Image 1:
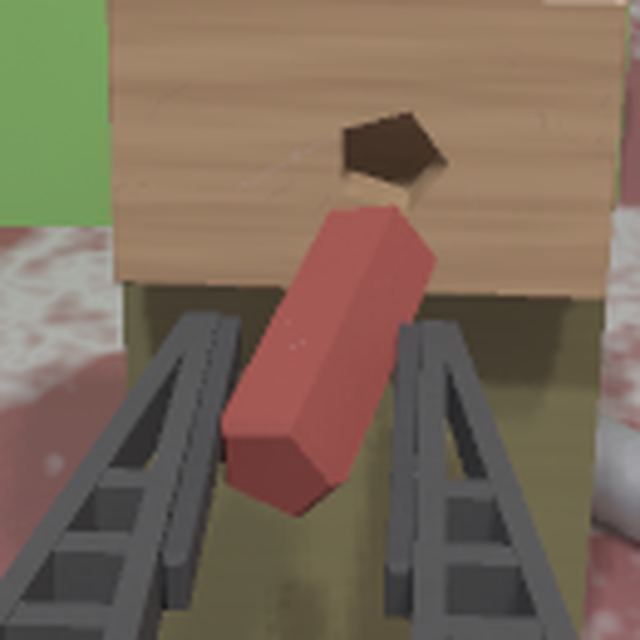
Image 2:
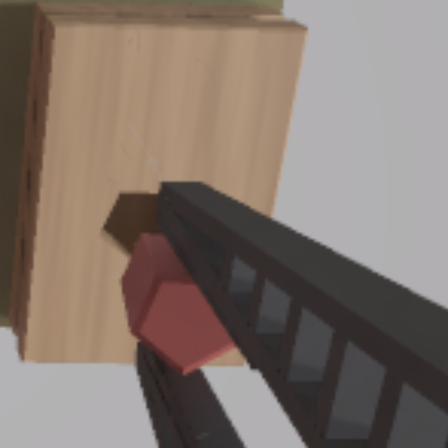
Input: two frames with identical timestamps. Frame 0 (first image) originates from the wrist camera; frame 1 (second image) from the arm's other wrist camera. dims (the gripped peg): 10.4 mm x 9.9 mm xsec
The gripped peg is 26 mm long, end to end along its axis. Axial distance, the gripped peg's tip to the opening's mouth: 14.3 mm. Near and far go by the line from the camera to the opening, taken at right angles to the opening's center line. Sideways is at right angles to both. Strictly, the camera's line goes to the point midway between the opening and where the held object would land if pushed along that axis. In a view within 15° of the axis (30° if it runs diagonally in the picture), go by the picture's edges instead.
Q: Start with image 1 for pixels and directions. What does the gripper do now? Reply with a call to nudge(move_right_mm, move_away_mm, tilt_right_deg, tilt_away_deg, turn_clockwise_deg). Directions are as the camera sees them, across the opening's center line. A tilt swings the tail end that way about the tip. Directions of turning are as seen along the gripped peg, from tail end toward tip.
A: nudge(0.3, -0.7, 14, -13, 0)

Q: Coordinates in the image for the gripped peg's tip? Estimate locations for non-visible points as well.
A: (380, 242)

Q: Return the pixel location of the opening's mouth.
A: (390, 162)

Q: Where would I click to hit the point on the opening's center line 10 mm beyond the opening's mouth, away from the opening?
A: (386, 212)

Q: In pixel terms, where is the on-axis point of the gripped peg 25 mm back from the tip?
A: (280, 457)

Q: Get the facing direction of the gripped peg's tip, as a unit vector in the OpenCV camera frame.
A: [0.27, -0.47, 0.84]

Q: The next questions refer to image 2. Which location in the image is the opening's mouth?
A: (141, 224)

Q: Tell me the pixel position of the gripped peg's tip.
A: (165, 270)

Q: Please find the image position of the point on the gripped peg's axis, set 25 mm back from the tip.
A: (186, 319)

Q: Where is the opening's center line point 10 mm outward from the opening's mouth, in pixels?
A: (161, 257)

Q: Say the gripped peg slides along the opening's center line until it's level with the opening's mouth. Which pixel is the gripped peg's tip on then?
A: (136, 222)

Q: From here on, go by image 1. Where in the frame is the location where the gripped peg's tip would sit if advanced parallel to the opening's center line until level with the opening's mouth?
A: (386, 169)

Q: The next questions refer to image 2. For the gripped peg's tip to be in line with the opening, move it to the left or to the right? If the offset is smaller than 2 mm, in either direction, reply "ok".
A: ok
